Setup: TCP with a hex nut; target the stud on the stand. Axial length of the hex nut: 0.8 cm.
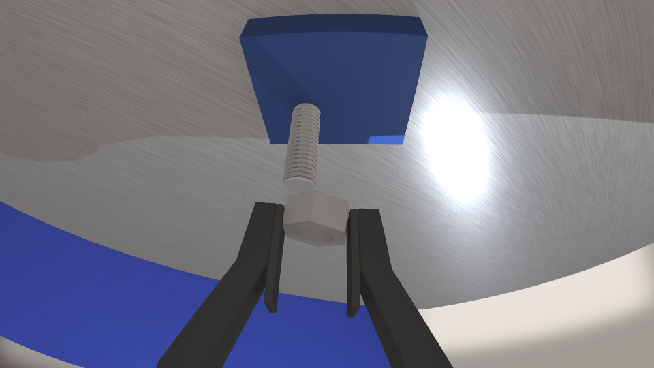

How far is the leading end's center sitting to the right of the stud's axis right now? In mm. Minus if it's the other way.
6
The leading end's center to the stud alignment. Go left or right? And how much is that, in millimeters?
Left, 6 mm
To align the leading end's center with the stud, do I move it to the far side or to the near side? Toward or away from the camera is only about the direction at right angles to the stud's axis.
Far side
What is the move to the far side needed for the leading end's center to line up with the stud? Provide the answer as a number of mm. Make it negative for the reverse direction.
4
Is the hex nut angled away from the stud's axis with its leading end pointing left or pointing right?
Right
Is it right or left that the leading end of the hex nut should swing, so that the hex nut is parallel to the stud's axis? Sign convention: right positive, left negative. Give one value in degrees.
-7
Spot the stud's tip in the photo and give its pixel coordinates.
(298, 187)
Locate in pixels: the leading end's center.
(319, 206)
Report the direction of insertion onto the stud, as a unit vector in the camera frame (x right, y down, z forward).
[0.04, -0.86, 0.50]
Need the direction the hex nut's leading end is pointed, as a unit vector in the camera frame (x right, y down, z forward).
[0.15, -0.85, 0.50]
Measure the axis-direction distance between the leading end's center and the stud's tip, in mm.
8 mm
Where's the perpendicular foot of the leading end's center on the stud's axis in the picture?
(296, 210)
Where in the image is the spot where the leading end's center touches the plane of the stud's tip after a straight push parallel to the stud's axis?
(320, 181)
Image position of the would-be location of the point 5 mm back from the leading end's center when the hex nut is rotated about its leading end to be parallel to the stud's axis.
(318, 223)
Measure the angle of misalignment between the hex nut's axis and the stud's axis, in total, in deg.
7°
